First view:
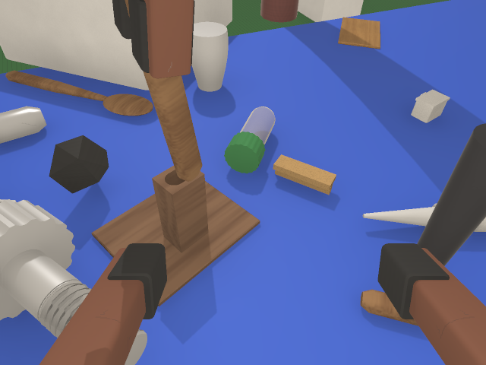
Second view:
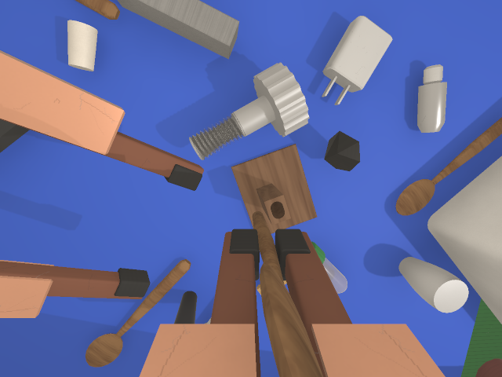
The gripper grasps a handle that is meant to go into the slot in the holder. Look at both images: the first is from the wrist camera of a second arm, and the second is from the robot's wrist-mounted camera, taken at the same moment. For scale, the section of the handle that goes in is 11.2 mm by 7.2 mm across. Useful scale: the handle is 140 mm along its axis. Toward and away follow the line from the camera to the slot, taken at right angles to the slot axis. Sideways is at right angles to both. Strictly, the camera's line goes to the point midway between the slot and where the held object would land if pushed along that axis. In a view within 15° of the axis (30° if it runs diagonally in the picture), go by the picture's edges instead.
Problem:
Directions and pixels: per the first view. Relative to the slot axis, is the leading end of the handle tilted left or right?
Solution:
right
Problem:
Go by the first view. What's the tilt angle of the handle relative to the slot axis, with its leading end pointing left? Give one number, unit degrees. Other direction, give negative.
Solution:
-7
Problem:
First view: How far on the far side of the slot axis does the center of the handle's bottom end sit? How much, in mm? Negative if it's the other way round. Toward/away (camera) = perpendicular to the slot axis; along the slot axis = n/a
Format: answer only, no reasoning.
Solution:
-14.4
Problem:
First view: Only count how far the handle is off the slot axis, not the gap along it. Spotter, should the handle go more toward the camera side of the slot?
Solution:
No
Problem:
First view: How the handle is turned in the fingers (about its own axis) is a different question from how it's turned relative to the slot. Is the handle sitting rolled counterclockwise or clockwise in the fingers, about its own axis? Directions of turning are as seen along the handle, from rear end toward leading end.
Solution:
counterclockwise
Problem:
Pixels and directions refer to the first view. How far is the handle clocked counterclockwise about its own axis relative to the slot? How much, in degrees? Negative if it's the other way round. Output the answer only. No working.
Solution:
3
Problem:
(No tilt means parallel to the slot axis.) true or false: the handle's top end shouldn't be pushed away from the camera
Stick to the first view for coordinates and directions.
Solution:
false
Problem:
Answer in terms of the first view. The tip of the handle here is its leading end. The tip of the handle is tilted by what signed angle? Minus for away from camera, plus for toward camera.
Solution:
-7°
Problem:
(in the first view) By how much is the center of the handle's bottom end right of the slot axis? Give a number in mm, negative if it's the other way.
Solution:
5.4
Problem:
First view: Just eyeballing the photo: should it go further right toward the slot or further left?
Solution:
It should go further left.
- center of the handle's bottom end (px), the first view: [191, 175]
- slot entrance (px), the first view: [178, 176]
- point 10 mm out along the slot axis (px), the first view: [176, 159]
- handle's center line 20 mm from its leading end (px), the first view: [181, 140]
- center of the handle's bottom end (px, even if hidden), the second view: [258, 218]
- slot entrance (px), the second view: [277, 210]
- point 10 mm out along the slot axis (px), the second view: [280, 214]
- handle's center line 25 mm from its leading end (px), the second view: [261, 226]
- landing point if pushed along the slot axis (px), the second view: [256, 212]
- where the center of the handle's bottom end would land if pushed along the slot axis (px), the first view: [193, 197]
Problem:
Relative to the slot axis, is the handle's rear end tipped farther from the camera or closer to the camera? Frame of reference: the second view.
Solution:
closer
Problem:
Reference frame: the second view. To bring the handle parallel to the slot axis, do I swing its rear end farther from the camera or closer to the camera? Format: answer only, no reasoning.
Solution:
farther
